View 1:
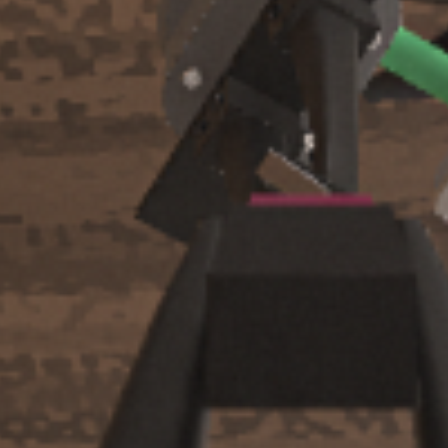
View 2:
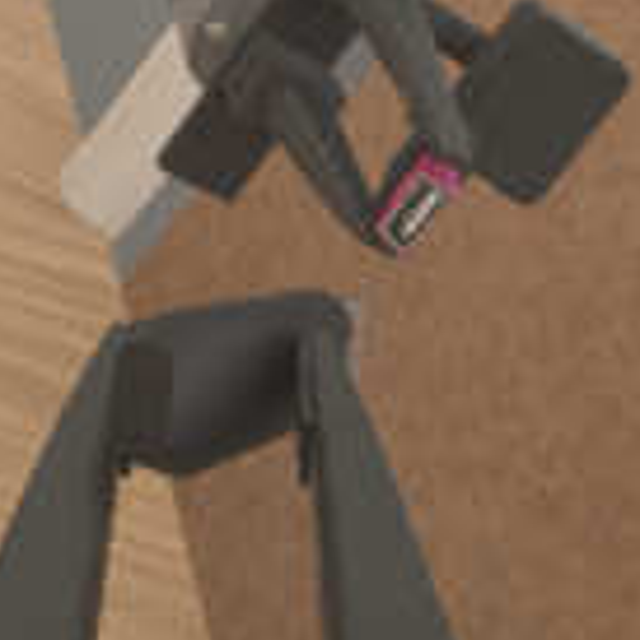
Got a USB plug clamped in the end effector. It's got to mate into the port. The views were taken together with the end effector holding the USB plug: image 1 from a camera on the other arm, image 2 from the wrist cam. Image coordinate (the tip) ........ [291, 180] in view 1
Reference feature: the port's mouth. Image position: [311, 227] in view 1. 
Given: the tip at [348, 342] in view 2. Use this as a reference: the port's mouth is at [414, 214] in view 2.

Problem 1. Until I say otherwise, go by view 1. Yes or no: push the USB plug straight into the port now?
No. Swing the USB plug's rear end 6° to the left and 21° toward the top of the picture, pivoting on its tip. Turn it 33° clockwise, as seen from its rear end. Move the USB plug 3.3 mm to the right and 3.2 mm toward the top of the picture. Then push it straight in.
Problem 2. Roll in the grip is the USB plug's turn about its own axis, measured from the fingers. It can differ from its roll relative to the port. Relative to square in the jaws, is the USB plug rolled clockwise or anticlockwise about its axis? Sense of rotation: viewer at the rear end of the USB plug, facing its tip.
clockwise
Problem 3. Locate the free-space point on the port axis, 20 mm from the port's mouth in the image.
[311, 195]
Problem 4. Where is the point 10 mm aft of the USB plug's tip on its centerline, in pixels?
[298, 192]
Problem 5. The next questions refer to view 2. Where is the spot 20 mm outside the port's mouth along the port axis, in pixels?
[403, 256]
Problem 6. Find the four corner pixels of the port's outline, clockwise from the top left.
[423, 178], [447, 196], [406, 249], [383, 231]
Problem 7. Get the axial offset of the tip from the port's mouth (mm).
50.4 mm
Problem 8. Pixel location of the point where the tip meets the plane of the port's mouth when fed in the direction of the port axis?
[389, 216]
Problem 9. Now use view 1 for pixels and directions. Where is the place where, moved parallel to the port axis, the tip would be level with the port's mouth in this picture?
[284, 255]
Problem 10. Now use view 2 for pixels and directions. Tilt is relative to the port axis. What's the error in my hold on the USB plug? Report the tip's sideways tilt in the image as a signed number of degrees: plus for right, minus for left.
18°
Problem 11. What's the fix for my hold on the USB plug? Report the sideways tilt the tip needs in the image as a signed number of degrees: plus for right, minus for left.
-18°
